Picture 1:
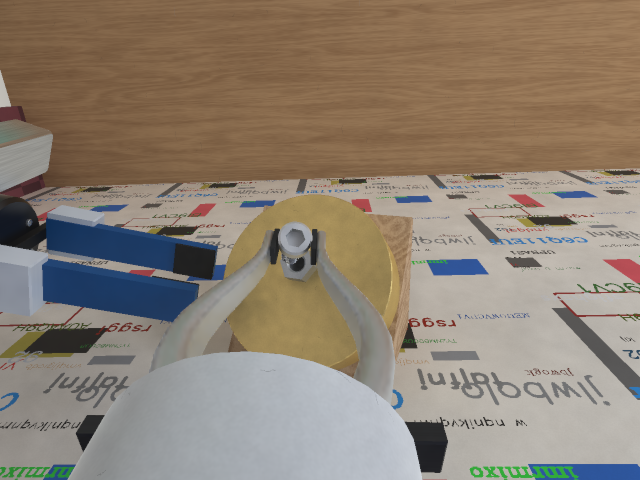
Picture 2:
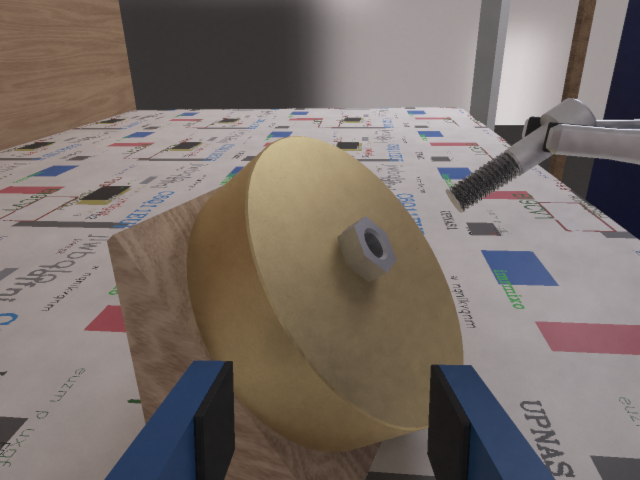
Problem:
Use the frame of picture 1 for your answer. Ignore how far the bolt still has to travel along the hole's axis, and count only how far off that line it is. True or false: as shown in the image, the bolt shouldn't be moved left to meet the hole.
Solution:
False
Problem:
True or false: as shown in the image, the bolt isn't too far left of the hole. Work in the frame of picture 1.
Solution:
True
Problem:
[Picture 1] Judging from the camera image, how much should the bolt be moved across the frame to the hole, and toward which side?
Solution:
7.4 mm toward the left
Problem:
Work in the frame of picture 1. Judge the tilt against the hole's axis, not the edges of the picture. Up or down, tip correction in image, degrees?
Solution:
Down 6.5°
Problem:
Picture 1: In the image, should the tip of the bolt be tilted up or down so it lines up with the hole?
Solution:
down
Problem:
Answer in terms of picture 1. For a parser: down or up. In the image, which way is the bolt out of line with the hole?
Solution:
down
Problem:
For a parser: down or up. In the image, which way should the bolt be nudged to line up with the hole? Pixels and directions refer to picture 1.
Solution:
up
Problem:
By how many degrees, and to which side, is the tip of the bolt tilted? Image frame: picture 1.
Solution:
24.8° to the left
